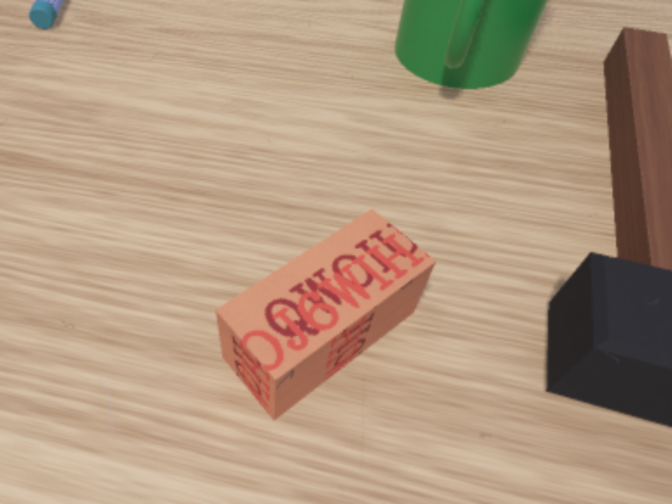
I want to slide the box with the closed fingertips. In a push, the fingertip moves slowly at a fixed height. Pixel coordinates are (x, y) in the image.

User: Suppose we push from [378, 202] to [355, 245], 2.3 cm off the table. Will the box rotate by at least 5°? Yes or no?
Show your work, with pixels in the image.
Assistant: In the image, it goes mostly down.
The center of mass is at [324, 311]. Projected to the push's height, it's at [325, 304].
The push's line passes through the center of mass.
Pushing down, through the center of mass, slides it with almost no turn.
Answer: No
